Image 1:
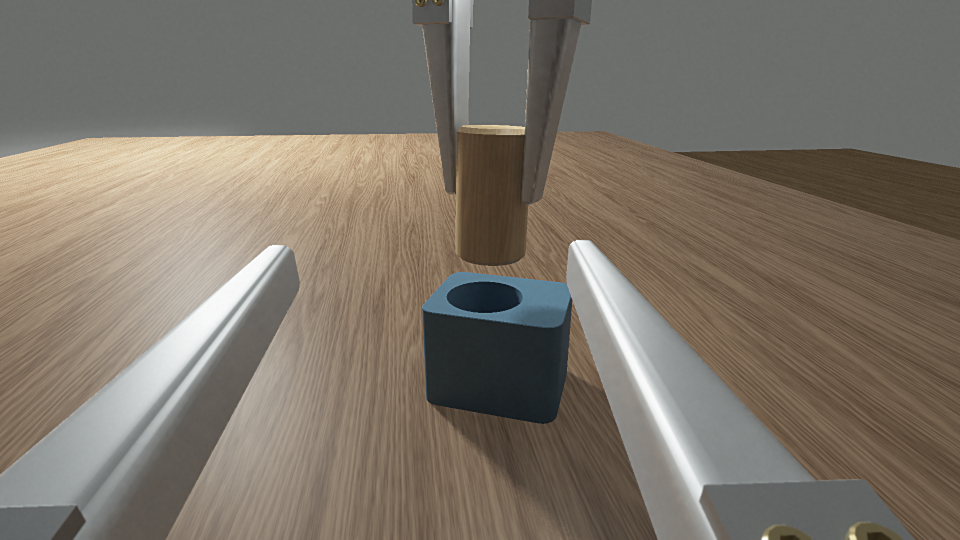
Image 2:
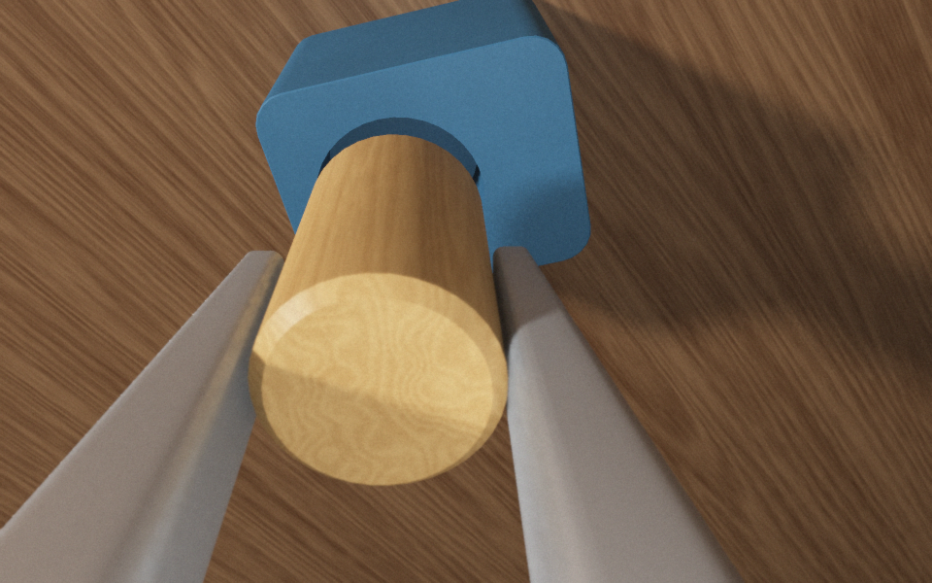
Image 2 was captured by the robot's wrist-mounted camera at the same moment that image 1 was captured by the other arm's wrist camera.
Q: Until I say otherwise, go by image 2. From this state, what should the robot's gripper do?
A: Tilt the grasped round peg's back end 3 deg further from the camera, pivoting on its tip. Shift the grasped round peg 4.9 mm further from the camera. Then push it straight in.
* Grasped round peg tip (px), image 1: [490, 256]
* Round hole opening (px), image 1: [484, 296]
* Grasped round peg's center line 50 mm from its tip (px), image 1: [494, 141]
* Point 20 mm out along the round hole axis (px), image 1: [485, 254]
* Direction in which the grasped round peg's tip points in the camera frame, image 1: [-0.03, 0.94, 0.33]
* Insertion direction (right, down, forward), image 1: [0.00, 0.93, 0.37]
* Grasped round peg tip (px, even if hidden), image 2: [397, 215]
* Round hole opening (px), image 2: [400, 199]
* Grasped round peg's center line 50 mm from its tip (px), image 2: [381, 370]
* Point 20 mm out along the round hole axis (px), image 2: [397, 244]
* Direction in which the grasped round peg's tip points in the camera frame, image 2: [-0.04, -0.48, 0.87]
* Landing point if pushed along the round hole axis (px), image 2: [400, 176]
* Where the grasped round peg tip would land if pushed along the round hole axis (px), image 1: [489, 292]
